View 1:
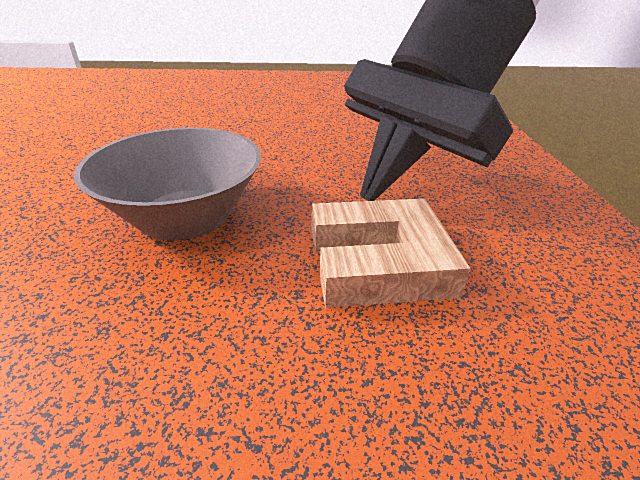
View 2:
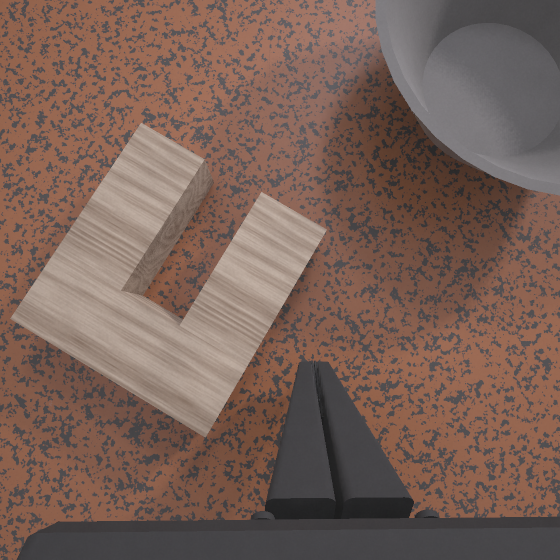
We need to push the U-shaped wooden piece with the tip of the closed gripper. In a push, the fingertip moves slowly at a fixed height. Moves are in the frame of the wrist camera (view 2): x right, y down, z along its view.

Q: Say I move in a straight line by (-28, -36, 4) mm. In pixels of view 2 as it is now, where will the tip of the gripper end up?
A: (236, 267)

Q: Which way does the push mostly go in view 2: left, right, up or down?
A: up

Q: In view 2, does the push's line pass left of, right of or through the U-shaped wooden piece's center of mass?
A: Right of it

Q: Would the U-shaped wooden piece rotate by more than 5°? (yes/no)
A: yes
